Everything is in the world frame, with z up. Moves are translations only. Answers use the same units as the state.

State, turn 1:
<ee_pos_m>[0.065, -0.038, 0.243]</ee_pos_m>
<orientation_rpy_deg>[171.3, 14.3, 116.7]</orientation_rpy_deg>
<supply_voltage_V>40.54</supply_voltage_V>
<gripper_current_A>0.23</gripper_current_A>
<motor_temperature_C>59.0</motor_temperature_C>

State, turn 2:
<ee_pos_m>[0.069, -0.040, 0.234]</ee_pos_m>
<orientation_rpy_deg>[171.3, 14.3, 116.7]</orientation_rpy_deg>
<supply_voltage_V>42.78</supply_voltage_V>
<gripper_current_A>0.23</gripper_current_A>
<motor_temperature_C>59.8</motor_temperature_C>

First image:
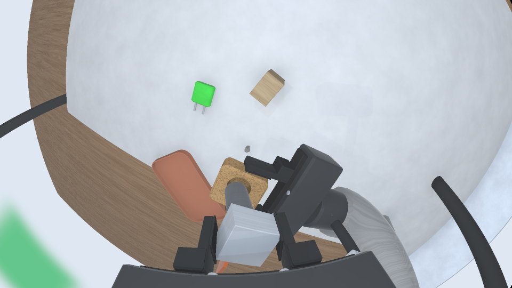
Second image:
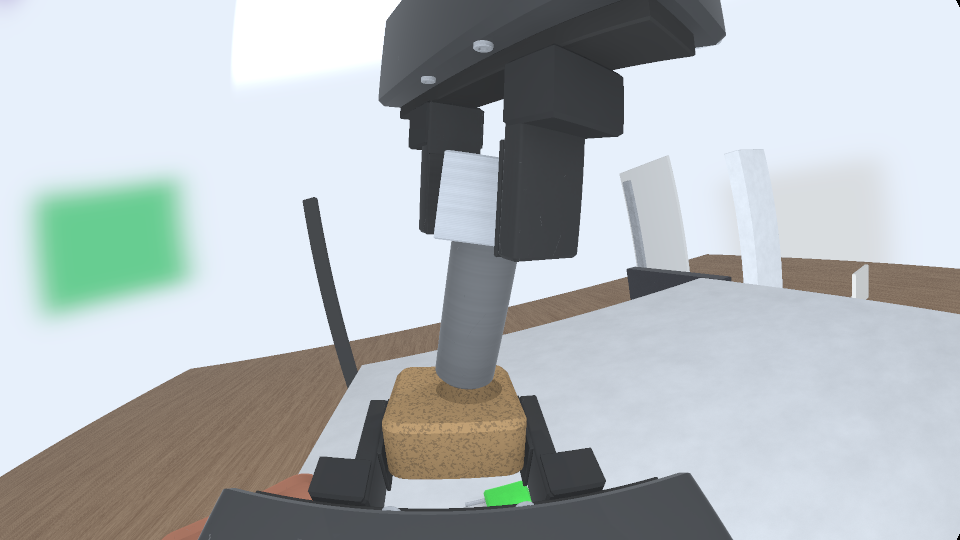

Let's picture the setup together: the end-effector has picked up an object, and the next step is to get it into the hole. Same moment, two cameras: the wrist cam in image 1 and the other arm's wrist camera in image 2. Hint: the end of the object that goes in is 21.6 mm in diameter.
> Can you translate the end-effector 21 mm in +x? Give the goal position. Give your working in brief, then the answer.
Now at [0.069, -0.040, 0.234]
Move by [0.021, 0.000, 0.000]
x: 0.069 + 0.021 = 0.090
y: -0.040 + 0.000 = -0.040
z: 0.234 + 0.000 = 0.234
Answer: [0.090, -0.040, 0.234]
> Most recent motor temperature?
59.8 C
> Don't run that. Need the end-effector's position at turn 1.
[0.065, -0.038, 0.243]
